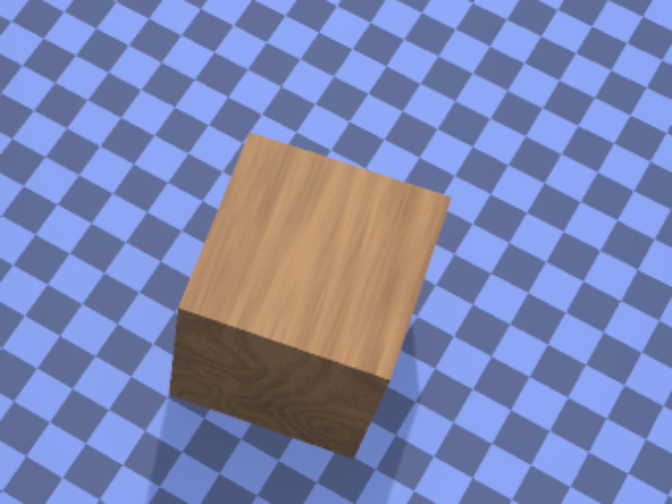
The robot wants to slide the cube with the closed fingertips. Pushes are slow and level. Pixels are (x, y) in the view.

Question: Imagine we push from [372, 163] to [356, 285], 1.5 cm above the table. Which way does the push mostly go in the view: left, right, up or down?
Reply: down

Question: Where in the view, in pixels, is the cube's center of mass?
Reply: [303, 300]

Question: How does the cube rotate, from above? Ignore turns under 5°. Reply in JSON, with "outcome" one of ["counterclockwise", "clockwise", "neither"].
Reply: {"outcome": "clockwise"}
